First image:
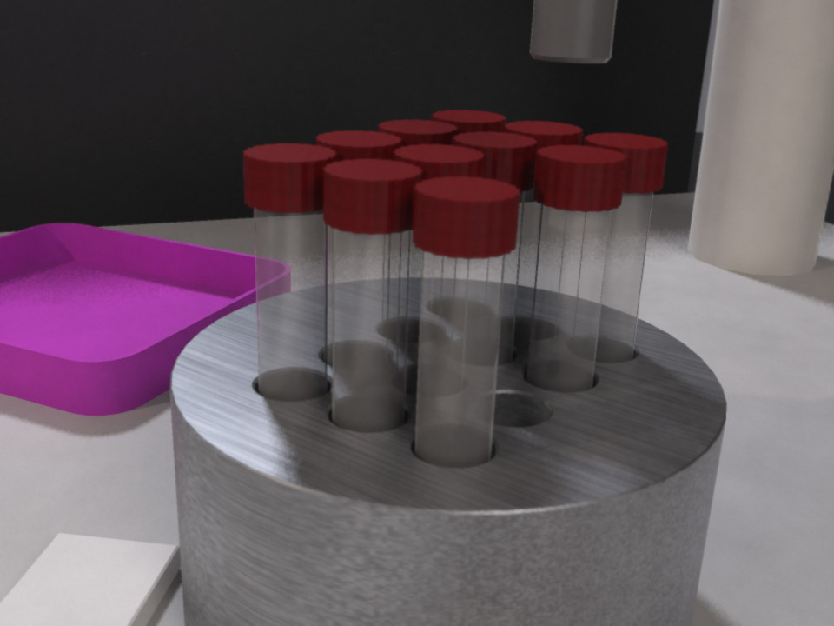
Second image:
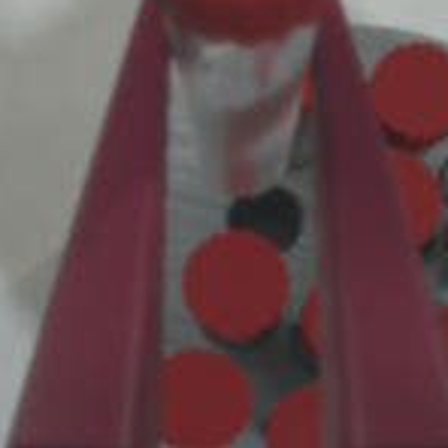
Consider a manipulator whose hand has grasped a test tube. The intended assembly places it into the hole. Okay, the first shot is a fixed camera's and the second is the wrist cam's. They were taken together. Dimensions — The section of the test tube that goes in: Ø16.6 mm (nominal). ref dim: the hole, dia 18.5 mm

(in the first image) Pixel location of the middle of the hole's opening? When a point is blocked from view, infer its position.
(510, 407)

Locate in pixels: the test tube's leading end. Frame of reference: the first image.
(569, 60)

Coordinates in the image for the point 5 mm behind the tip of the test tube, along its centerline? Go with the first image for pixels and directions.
(572, 34)

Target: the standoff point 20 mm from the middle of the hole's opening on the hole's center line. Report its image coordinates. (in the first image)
(517, 328)

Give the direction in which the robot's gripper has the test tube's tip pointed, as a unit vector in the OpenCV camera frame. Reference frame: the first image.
[-0.05, 0.94, 0.33]

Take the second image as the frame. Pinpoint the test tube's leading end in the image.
(240, 151)

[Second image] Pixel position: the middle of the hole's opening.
(265, 220)

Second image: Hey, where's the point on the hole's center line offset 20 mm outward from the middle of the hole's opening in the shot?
(267, 204)

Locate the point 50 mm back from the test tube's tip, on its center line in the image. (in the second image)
(241, 68)

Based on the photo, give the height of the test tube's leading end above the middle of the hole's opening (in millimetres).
80 mm

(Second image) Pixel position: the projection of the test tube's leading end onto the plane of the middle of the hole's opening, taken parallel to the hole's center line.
(240, 231)

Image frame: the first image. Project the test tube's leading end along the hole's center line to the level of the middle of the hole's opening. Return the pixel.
(538, 407)

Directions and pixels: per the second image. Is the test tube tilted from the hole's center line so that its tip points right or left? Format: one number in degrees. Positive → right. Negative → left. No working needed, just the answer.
0

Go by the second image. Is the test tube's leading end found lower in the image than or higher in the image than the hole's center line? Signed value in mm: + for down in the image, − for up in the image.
3

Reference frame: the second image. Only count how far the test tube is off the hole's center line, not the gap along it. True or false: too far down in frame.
True

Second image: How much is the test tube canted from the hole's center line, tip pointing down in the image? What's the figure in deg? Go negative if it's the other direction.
-2

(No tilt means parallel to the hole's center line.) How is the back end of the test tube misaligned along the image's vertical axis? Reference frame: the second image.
Tilted down

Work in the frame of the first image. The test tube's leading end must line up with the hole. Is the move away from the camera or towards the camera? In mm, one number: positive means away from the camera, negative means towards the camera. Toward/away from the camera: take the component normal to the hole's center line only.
-1

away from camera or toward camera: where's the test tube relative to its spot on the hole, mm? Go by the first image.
away from camera, 1 mm
